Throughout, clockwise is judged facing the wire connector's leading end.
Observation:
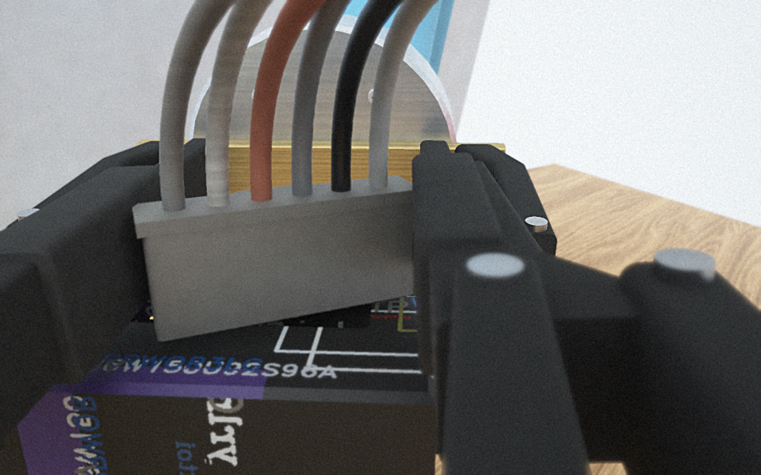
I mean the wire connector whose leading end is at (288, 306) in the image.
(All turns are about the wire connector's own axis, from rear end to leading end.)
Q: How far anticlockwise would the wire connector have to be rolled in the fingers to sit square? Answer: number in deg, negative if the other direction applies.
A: +25

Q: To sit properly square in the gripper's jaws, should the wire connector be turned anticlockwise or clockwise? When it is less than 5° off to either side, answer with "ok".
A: Anticlockwise
